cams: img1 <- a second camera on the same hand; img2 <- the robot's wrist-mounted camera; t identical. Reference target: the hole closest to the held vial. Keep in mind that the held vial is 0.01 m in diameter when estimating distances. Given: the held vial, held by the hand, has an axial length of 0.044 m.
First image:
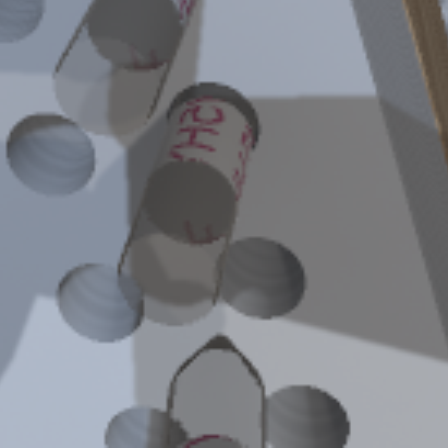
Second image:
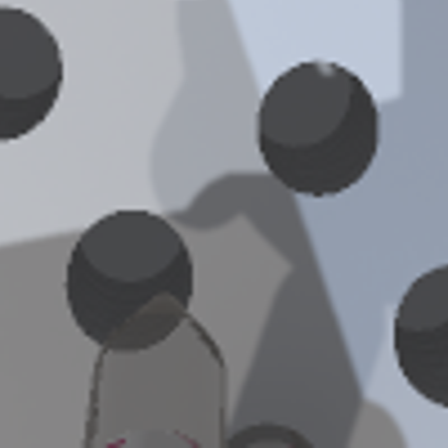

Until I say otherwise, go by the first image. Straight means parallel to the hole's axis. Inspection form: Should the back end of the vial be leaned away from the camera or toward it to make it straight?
The back end should be leaned 14° away from the camera.

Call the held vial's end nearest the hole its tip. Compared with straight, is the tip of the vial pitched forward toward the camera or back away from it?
The tip is pitched back away from the camera.

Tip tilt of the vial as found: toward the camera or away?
As found, the tip is tilted 14° away from the camera.

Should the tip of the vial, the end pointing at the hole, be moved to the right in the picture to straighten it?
Yes

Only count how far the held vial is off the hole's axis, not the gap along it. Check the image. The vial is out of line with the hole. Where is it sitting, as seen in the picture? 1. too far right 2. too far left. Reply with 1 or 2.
2

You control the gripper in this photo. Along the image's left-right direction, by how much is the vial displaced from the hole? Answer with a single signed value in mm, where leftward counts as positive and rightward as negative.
+3 mm
